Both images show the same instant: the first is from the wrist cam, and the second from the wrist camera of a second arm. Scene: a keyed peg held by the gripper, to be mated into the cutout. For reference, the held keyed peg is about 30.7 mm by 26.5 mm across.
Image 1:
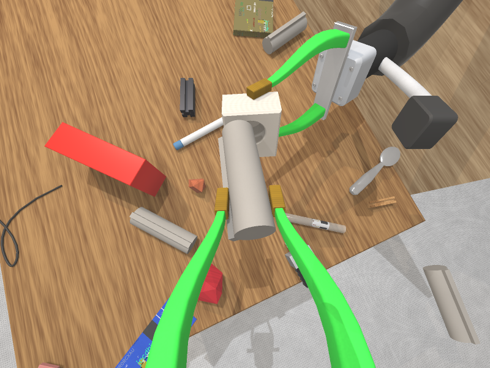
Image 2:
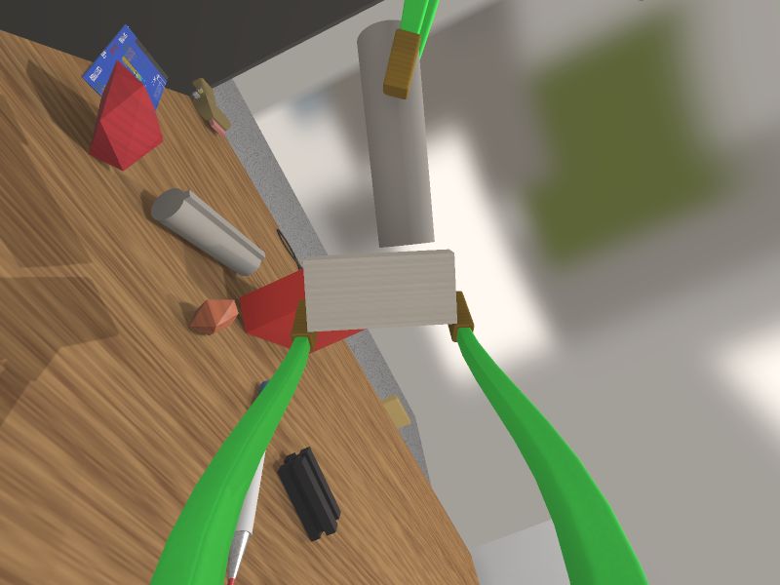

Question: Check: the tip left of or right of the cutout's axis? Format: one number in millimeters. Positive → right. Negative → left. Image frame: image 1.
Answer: -11
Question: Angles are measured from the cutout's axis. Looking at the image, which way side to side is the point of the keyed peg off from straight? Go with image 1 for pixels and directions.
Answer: Left
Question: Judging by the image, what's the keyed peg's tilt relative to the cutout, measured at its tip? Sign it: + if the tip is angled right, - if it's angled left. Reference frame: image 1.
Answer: -6.2°
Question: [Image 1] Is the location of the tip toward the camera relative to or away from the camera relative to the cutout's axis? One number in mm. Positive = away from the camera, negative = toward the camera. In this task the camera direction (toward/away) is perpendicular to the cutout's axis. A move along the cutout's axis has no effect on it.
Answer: -8
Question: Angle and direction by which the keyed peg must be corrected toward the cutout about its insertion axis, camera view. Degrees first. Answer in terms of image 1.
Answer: 24.7° clockwise
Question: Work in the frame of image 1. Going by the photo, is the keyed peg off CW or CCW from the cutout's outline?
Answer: It's off 24.7° CCW.
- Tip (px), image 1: (237,132)
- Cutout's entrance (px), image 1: (250,133)
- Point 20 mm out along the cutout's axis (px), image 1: (251,150)
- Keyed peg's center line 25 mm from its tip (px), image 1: (241,155)
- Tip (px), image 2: (406,244)
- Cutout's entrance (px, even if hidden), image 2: (391,256)
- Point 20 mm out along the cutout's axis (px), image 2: (389,210)
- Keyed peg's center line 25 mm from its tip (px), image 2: (401,190)
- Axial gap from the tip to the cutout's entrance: 6 mm
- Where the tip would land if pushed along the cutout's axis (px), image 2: (407,256)
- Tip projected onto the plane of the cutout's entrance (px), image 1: (237,127)
